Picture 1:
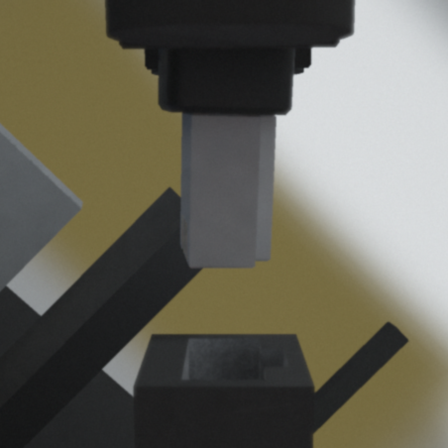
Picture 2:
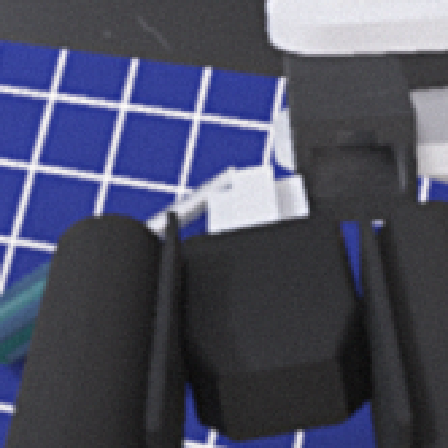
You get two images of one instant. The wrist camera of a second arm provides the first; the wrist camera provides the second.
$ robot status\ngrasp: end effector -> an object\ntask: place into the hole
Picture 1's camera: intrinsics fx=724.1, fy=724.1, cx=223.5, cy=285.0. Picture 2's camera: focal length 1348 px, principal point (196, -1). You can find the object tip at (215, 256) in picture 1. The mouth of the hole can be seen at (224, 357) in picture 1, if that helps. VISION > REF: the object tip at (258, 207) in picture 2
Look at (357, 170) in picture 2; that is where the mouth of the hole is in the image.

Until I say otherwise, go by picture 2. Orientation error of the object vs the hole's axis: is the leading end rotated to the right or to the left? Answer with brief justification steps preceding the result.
Leading end at (258, 207)
30 mm back along its center line: (275, 337)
If it were straight, that would be at (266, 344)
The difference has a component of 10.2 px to the right
At about 9.71 px/mm, that's 10.2 / 9.71 = 1.1 mm
Its back end leans asin(1.1 / 30) = 2° that way, so its leading end points to the left
Answer: Left

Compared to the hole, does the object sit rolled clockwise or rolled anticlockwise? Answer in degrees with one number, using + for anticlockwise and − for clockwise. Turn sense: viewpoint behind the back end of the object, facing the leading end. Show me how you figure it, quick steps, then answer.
Across its leading end, its midline runs from (212, 216) to (304, 199)
Matched to the hole, that would run from (212, 210) to (305, 204)
So it's rolled about 8° anticlockwise
Answer: 8

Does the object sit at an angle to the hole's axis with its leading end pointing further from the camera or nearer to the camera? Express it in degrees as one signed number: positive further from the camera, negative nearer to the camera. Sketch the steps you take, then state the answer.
If it were straight, the object would be seen about 28° from end-on
It's seen about 26° from end-on
Its back end leans 28 - 26 = 2° nearer to the camera, so its leading end points further from the camera
Answer: 2

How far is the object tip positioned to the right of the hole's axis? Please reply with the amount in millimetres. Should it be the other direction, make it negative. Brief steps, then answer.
Leading end at (258, 207), hole at (357, 170)
Gap along the axis ≈ 7.1 mm
Pushed straight in, it lands at (257, 181)
Its miss has a component of 100.9 px to the left
Scale that way ≈ 7.78 px/mm
Offset = 100.9 / 7.78 = 13.0 mm
Answer: -13.0
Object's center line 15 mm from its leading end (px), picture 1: (218, 112)
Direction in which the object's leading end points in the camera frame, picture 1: [-0.03, 0.97, 0.25]
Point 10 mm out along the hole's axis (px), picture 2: (365, 207)
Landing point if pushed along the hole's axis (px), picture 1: (215, 320)
